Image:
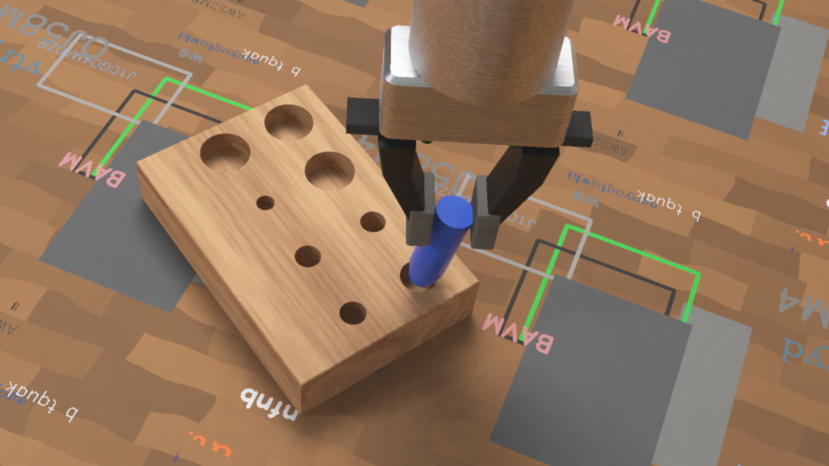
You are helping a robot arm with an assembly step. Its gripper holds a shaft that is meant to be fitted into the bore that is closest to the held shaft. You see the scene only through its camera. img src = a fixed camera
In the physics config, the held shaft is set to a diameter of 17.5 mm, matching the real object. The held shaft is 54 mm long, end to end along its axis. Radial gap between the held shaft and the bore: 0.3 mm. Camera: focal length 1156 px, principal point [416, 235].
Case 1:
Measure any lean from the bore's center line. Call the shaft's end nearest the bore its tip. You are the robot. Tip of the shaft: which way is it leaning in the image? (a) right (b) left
b

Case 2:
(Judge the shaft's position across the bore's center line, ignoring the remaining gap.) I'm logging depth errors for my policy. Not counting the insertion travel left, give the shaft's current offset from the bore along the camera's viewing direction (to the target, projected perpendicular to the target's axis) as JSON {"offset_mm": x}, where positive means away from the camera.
{"offset_mm": -1}

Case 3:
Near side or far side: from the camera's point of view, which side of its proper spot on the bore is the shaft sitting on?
Near side

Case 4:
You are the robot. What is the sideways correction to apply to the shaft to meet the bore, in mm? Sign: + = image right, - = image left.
-1 mm

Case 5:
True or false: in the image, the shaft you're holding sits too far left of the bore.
False
